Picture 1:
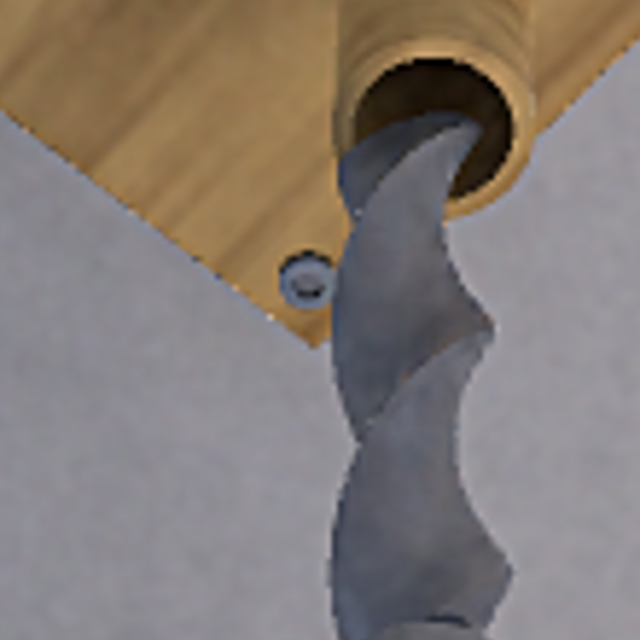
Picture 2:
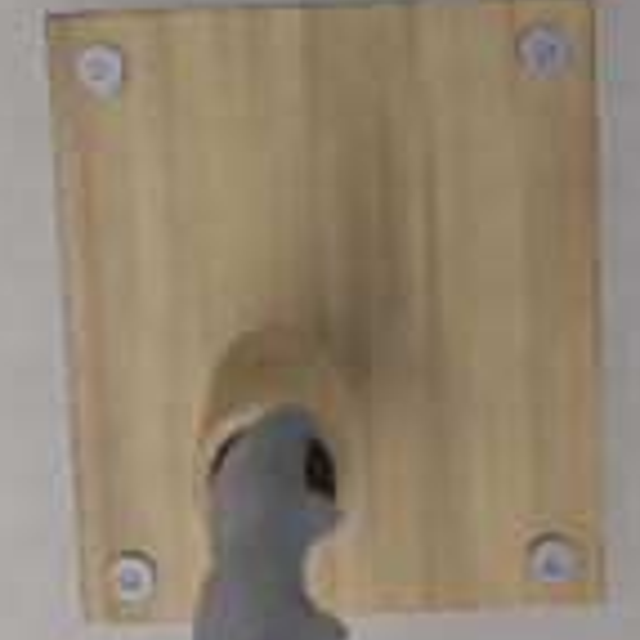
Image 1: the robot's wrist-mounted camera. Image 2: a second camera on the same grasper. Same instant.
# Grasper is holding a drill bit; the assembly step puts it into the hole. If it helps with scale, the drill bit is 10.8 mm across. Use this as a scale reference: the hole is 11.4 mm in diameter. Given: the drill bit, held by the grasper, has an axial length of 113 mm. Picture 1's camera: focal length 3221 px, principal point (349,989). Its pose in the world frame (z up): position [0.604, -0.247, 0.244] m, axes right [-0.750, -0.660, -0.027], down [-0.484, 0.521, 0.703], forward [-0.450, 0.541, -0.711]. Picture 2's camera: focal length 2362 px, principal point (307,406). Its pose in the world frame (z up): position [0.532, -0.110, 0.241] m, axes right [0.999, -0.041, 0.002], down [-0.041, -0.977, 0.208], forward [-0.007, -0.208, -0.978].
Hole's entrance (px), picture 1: (432,131)
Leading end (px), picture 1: (407,152)
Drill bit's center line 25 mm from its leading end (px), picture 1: (413,340)
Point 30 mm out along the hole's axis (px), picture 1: (428,373)
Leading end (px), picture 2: (276,459)
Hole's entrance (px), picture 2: (273,484)
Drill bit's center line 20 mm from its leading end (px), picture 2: (274,529)
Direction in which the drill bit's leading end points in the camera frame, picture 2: [-0.01, -0.25, 0.97]
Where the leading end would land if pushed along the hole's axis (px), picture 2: (276,458)
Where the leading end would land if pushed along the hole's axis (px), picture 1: (407,149)
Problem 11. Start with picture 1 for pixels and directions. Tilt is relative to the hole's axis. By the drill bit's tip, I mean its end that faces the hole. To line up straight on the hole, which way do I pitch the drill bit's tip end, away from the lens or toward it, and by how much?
Toward the lens, 2°
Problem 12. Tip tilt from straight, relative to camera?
2° away from the camera.
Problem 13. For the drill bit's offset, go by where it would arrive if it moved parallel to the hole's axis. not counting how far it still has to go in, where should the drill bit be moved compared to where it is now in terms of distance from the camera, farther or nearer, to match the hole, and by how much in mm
nearer, 1.5 mm
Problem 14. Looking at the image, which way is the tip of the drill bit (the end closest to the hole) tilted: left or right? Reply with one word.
left
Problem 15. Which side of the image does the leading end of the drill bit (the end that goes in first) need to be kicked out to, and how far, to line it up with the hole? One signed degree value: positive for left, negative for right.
-2°
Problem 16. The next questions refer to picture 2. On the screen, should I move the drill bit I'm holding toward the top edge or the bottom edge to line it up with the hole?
bottom
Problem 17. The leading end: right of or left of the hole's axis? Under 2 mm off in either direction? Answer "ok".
ok
